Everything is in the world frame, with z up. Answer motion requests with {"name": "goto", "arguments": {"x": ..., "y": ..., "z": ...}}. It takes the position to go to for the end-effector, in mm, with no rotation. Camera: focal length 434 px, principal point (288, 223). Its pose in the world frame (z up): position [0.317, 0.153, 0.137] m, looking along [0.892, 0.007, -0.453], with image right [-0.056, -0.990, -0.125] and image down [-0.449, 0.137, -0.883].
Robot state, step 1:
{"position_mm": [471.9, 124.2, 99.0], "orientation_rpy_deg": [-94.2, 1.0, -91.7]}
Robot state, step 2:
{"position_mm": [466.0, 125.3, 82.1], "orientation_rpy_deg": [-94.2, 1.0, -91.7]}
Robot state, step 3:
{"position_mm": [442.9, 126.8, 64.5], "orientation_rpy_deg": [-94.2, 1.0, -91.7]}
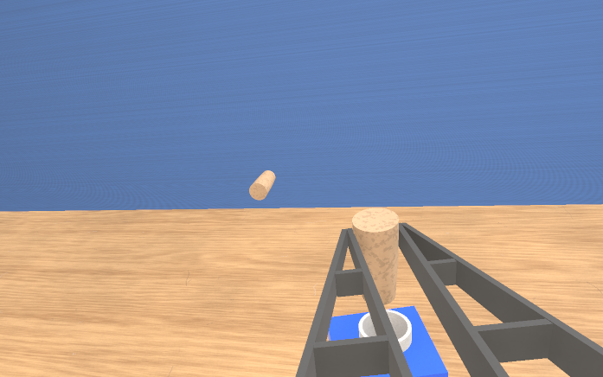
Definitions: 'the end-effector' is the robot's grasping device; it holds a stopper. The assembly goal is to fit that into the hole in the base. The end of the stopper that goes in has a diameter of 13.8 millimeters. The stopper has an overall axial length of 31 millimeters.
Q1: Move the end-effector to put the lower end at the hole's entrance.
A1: {"name": "goto", "arguments": {"x": 428.5, "y": 128.4, "z": 62.5}}

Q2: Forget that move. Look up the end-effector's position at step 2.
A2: [466.0, 125.3, 82.1]
